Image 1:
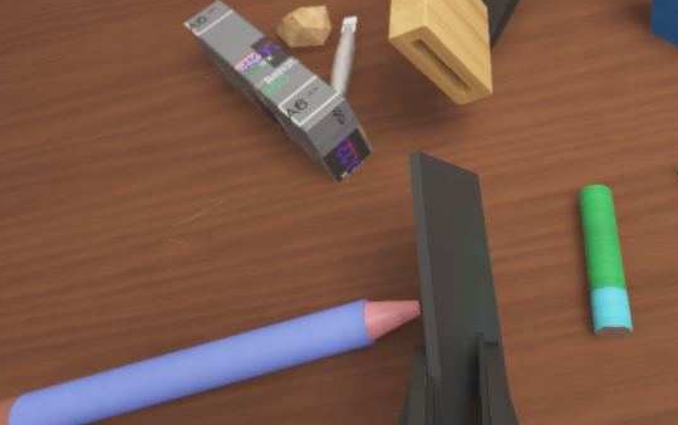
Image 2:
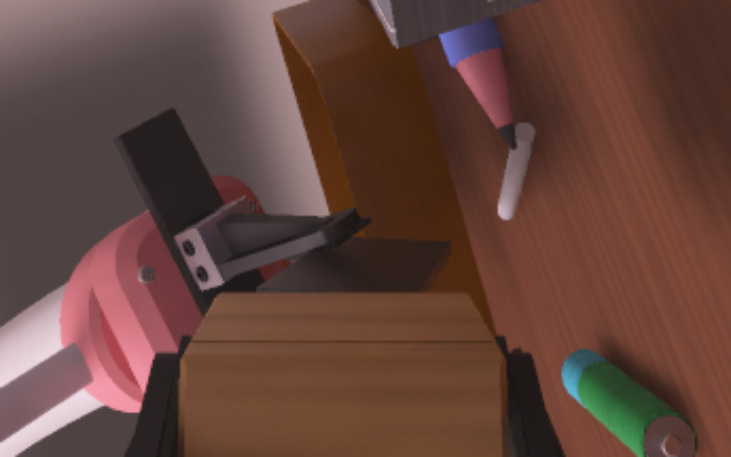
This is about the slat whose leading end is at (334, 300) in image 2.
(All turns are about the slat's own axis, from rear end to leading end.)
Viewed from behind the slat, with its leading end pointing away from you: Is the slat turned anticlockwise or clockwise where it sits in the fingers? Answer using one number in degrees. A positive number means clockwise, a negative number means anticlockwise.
-30.0
